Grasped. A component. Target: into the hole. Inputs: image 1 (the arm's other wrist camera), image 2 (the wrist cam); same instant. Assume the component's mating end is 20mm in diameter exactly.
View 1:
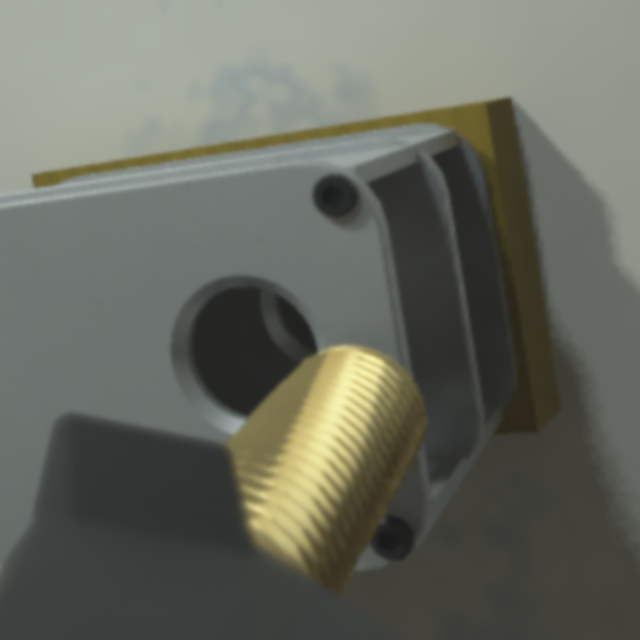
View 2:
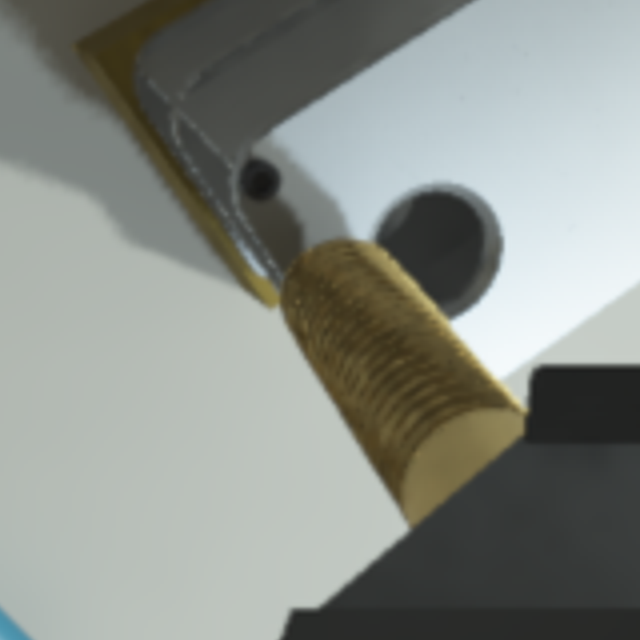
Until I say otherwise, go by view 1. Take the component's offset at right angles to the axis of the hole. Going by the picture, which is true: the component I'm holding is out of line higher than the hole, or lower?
lower
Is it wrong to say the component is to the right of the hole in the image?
No
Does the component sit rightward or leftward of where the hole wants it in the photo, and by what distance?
Rightward, 18.6 mm
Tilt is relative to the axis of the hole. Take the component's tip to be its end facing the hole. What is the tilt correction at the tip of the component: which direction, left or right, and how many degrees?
Right, 3°
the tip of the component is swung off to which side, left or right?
left
